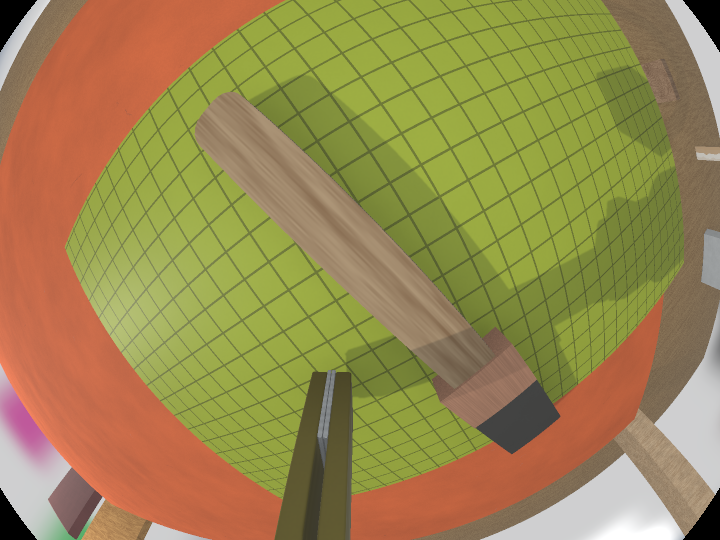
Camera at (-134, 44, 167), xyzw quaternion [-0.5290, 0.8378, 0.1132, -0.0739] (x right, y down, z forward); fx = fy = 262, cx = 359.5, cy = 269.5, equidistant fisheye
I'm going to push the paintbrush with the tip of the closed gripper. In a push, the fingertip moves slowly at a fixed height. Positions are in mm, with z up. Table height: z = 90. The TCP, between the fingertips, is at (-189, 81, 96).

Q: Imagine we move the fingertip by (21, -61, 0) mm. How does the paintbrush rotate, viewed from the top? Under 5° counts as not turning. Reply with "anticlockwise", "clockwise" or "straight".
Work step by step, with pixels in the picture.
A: The push goes from (333, 394) to (481, 271).
In the picture, it goes mostly right.
The center of mass is at (453, 347).
The push's line passes above the center of mass.
Pushing right, above the center of mass, turns it clockwise.
Answer: clockwise
